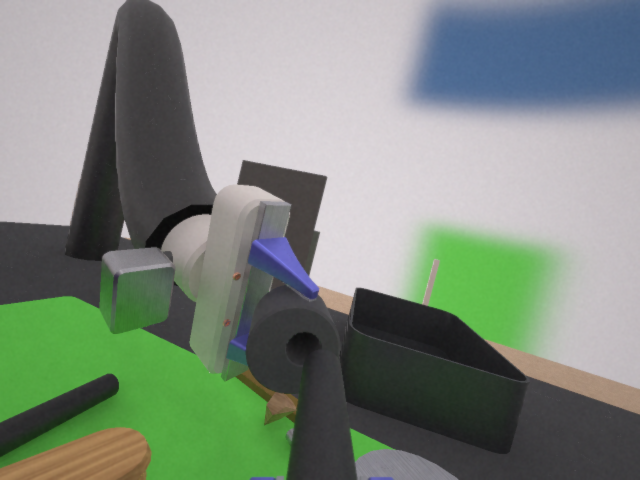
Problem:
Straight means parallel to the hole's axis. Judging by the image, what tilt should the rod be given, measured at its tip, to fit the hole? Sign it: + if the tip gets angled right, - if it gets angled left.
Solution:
-7.0°

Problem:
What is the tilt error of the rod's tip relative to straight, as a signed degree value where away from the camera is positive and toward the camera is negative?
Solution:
+8.8°

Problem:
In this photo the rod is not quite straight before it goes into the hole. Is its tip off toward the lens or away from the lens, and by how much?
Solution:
Away from the lens, 8.8°

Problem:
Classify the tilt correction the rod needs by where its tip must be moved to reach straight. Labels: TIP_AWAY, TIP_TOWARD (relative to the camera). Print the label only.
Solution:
TIP_TOWARD

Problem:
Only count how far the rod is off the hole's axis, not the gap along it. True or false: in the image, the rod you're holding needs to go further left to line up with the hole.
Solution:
True
